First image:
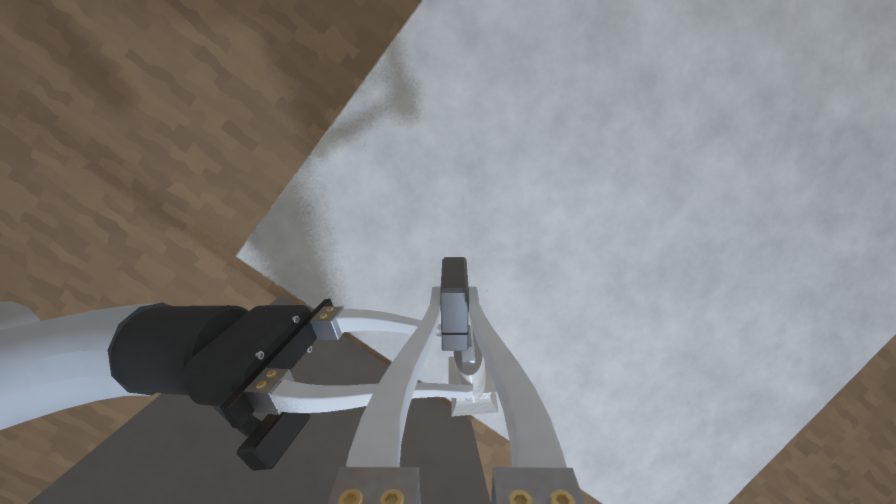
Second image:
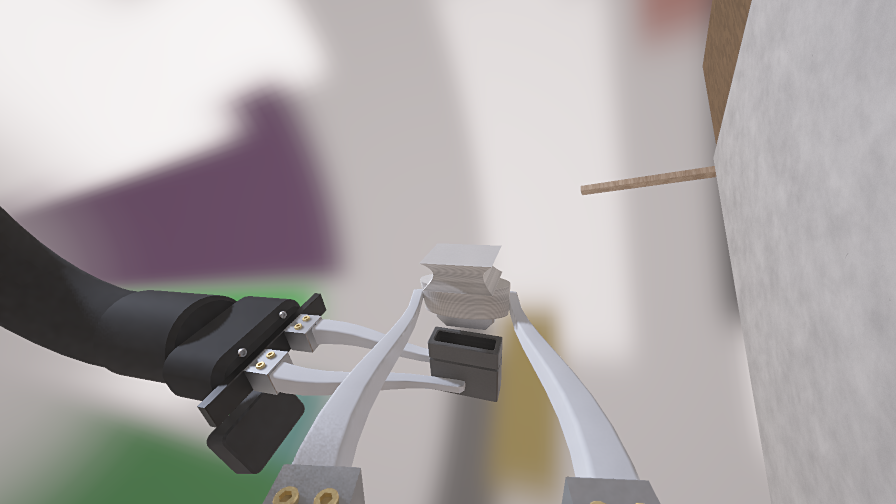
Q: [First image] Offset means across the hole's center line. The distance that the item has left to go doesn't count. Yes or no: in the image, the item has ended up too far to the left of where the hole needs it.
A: No

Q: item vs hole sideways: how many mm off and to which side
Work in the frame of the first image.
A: 5.9 mm, right

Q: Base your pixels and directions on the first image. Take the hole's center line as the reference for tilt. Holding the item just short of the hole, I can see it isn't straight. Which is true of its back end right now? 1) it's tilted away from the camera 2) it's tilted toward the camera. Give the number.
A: 2

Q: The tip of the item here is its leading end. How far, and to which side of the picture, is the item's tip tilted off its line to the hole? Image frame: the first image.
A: 6° to the left

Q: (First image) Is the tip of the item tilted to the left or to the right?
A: The tip is tilted to the left.

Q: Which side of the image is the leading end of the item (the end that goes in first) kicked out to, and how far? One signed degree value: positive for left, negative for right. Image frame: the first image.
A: 6°
